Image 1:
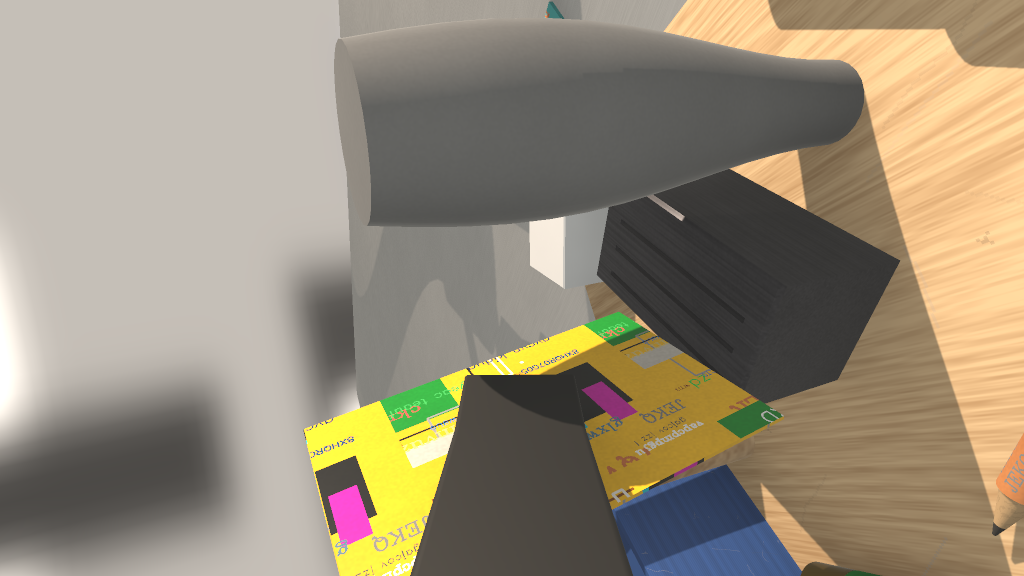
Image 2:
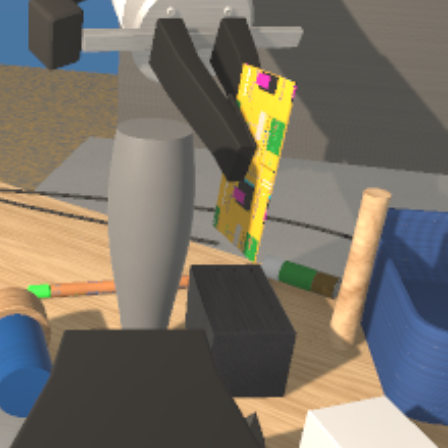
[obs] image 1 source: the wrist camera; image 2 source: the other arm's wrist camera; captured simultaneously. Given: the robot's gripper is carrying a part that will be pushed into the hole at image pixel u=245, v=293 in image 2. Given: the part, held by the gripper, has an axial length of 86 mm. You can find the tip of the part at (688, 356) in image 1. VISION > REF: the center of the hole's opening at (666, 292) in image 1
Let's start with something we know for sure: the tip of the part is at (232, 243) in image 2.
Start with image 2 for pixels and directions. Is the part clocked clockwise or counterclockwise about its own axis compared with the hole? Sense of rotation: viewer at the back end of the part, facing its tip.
Counterclockwise
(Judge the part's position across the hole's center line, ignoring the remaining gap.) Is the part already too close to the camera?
No
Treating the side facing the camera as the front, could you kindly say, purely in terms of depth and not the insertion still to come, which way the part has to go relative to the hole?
Toward the front
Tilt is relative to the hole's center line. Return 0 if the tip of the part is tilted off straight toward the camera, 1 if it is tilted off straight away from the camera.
0
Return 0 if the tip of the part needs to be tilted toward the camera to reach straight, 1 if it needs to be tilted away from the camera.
1
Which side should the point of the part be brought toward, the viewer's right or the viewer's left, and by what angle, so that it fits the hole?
The viewer's right, 4°
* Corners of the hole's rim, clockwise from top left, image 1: (617, 246), (731, 346), (730, 352), (616, 250)
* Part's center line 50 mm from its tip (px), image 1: (500, 437)
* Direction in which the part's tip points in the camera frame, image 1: [0.89, -0.29, 0.36]
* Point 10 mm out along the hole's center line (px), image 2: (248, 276)
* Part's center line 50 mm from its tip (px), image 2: (252, 149)
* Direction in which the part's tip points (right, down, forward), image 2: [-0.12, 0.87, 0.48]
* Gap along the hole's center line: 15.1 mm
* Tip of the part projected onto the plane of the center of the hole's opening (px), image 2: (229, 268)
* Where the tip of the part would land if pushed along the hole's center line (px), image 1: (736, 343)
